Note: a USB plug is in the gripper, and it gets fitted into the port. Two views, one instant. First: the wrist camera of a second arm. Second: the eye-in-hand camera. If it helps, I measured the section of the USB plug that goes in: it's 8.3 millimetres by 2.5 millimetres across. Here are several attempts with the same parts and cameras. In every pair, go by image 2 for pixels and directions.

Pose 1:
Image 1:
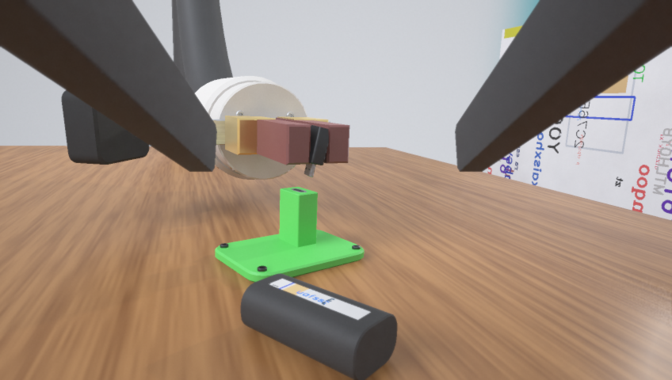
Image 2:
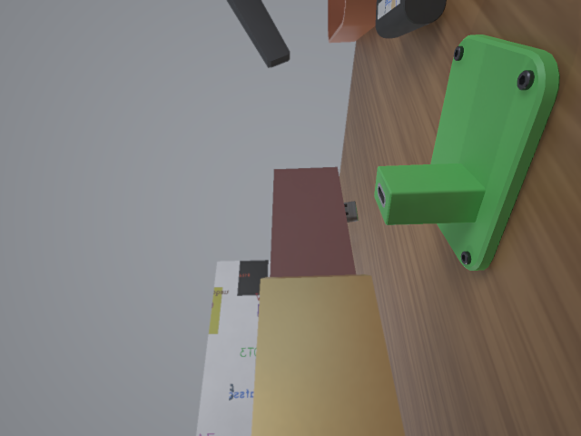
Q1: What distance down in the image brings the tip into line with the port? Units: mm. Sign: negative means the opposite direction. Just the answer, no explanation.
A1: -4.8
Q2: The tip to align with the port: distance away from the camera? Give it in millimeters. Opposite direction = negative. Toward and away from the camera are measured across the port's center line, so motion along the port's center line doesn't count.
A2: -3.2
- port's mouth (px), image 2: [381, 194]

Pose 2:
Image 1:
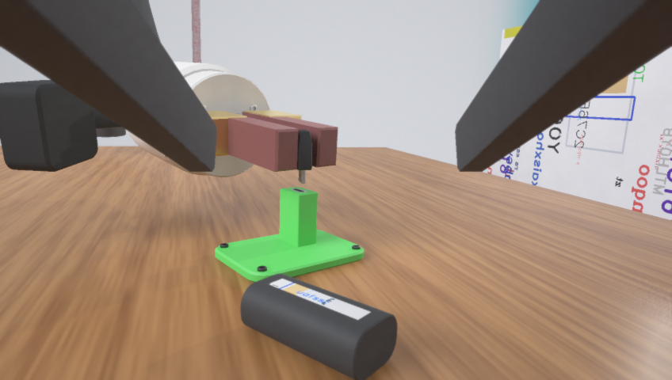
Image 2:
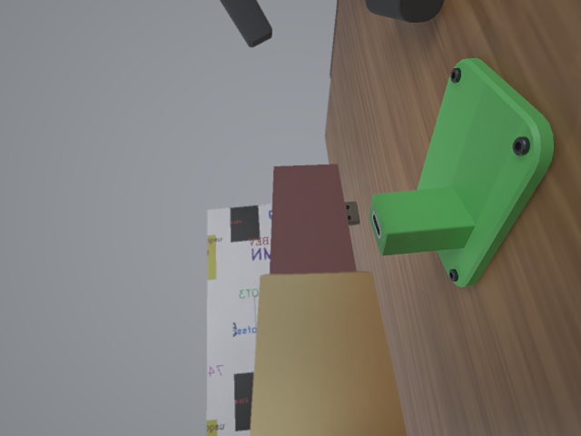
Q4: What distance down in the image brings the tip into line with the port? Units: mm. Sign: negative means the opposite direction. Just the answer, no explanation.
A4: 4.5
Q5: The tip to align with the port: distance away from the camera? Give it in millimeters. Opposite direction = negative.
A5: -2.1
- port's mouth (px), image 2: [376, 224]

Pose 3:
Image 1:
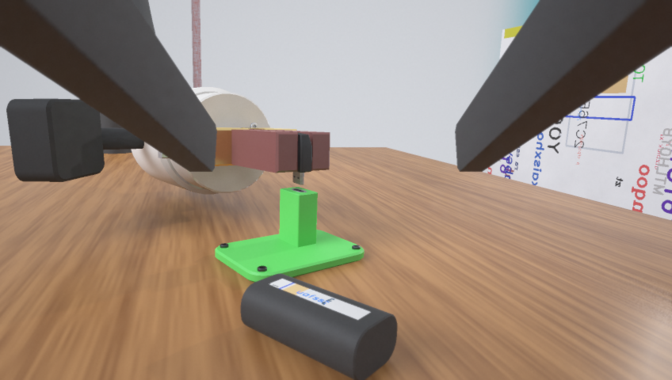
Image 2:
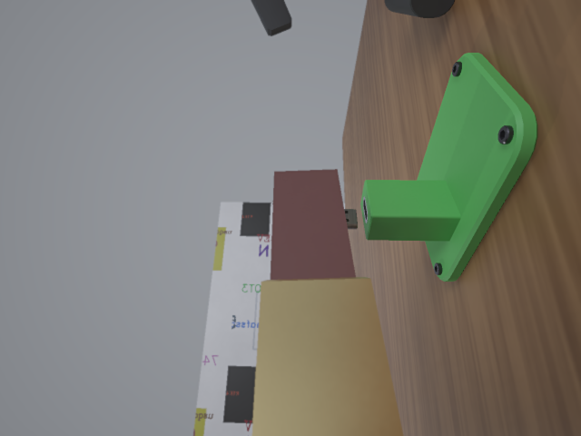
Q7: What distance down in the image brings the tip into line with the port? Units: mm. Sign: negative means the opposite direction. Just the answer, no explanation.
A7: -3.3
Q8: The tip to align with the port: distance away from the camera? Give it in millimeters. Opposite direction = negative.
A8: 0.9
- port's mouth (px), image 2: [365, 209]
